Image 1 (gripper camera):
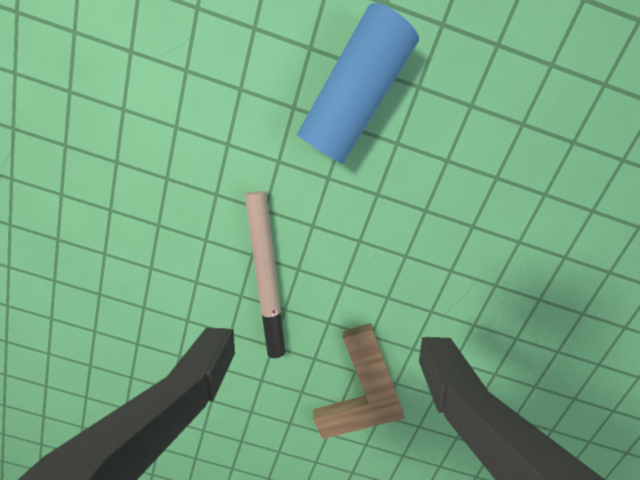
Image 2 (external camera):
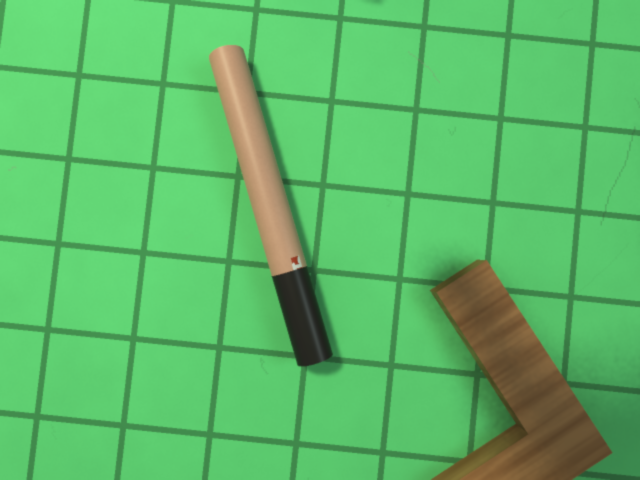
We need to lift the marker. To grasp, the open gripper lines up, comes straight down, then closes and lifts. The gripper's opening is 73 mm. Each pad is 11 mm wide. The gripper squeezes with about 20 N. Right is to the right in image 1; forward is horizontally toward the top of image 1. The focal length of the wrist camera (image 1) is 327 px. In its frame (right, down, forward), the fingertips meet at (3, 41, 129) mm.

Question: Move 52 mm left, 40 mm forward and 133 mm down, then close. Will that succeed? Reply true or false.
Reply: true

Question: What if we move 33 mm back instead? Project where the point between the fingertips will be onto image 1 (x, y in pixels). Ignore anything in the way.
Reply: (326, 411)

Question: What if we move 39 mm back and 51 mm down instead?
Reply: (327, 349)

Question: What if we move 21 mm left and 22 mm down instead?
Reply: (281, 314)

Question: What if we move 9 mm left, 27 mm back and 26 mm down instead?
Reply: (308, 360)
